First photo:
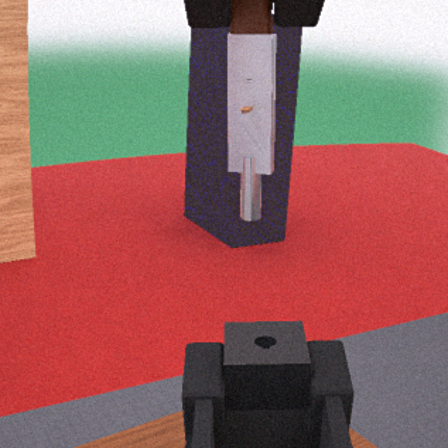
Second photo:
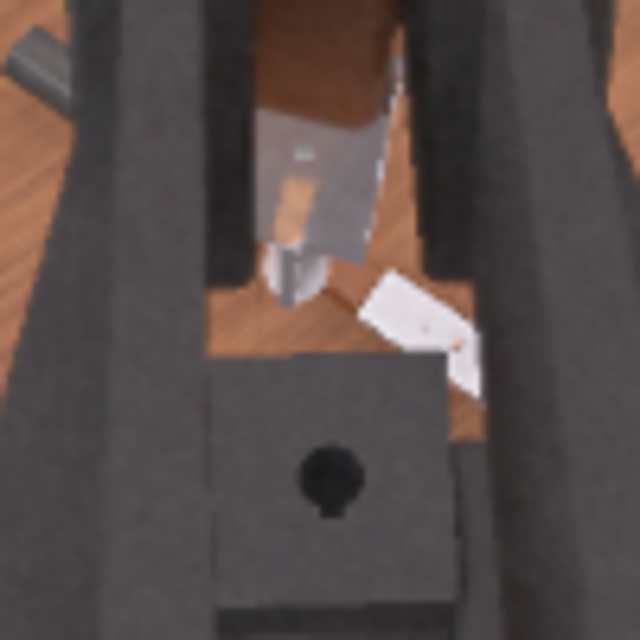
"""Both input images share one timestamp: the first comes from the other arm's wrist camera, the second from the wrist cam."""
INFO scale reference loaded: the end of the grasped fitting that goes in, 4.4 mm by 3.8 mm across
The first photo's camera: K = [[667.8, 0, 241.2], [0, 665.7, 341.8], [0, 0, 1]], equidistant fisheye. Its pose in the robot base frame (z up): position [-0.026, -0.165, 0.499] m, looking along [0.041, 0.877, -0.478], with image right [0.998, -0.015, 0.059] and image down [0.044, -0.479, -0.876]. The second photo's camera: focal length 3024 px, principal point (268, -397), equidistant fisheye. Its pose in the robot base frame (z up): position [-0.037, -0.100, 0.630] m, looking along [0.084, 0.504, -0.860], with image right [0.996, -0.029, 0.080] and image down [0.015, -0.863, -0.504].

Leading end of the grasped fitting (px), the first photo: (250, 217)
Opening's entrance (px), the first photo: (265, 341)
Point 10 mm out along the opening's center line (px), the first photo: (265, 293)
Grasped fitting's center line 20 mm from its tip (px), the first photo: (251, 112)
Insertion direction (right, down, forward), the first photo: [0.01, 0.88, 0.48]
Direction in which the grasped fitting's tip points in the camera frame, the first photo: [0.00, 0.87, 0.49]
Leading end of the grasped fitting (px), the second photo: (295, 270)
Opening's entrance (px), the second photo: (331, 477)
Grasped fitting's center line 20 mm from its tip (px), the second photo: (307, 161)
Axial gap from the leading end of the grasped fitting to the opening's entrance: 23 mm
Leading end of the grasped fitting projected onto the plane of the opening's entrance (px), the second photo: (289, 373)
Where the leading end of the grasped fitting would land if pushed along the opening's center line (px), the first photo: (251, 324)

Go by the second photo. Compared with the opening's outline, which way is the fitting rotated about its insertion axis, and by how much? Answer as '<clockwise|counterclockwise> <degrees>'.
clockwise 15.8

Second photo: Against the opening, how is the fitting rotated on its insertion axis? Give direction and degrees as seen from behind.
Clockwise 15.8°

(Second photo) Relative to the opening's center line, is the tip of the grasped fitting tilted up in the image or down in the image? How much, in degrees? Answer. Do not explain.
0.9° up

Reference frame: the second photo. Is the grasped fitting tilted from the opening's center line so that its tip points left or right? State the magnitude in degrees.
0.8° left

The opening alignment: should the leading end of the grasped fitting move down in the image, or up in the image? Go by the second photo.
Down

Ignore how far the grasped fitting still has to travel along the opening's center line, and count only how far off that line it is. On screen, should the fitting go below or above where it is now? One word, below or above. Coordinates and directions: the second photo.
below
